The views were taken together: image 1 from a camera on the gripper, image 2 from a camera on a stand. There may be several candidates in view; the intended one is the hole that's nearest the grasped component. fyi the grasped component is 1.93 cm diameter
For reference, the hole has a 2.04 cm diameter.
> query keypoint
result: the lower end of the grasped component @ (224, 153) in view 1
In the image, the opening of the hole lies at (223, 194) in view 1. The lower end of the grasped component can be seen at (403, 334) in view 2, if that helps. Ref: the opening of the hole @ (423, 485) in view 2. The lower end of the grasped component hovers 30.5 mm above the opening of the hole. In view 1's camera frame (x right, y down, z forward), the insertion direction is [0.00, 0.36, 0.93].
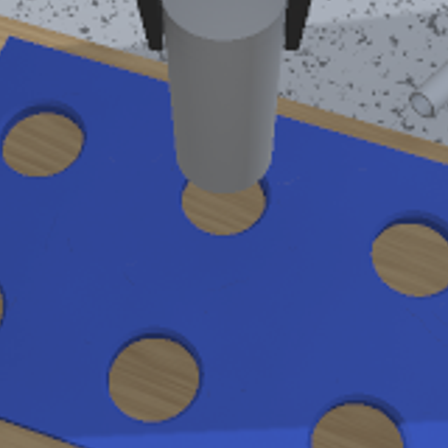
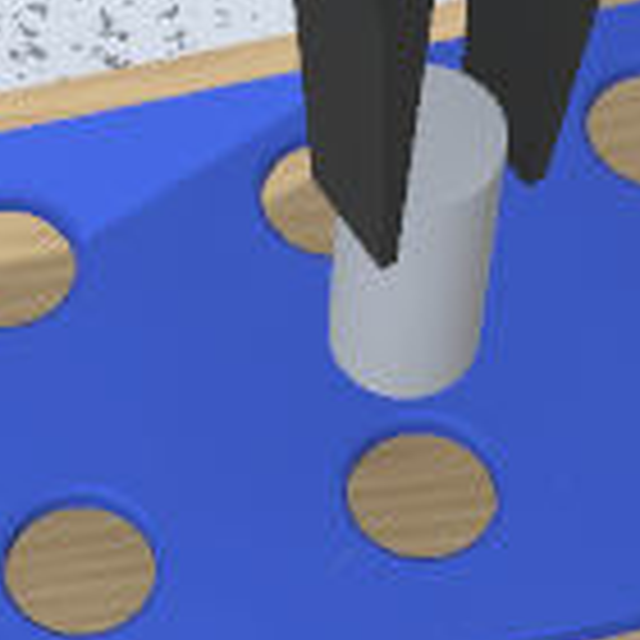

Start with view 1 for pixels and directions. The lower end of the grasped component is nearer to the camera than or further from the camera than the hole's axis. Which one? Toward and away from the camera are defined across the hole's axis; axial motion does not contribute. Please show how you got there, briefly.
View 1: bottom at (224, 153), hole at (223, 194)
View 2: bottom at (403, 334), hole at (423, 485)
Let g be the gap along the axis, d the offset away from view 1's camera, and s the offset to the right in view 1
s ≈ 0.2 mm
In view 1 it looks 8.1 mm out along the axis: 0.48 g + 0.88 d = 8.1
In view 2 it looks 18.6 mm out along the axis: 0.45 g - 0.68 d - 0.58 s = 18.6
Solving: g = 30.4 mm, d = -7.4 mm
=> nearer
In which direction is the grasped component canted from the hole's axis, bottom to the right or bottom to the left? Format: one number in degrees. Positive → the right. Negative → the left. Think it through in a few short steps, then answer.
Bottom at (224, 153)
30 mm back along its center line: (224, 61)
If it were straight, that would be at (224, 61)
The difference has a component of 0.0 px to the right
At about 5.88 px/mm, that's 0.0 / 5.88 = 0.0 mm
Its top leans asin(0.0 / 30) = 0° that way
=> 0
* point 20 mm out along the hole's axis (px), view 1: (223, 149)
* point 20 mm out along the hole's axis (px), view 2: (431, 415)
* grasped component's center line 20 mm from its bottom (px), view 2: (411, 256)
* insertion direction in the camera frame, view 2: [-0.02, 0.41, 0.91]
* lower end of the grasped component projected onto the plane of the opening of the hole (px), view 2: (391, 444)
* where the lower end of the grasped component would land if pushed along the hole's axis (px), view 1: (224, 221)
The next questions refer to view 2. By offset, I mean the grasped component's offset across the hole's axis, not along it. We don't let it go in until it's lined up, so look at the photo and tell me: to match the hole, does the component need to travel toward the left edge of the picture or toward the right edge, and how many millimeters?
Toward the right edge, 4.9 mm
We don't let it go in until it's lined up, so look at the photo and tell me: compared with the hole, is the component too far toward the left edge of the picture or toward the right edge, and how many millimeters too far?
Toward the left edge, 4.9 mm
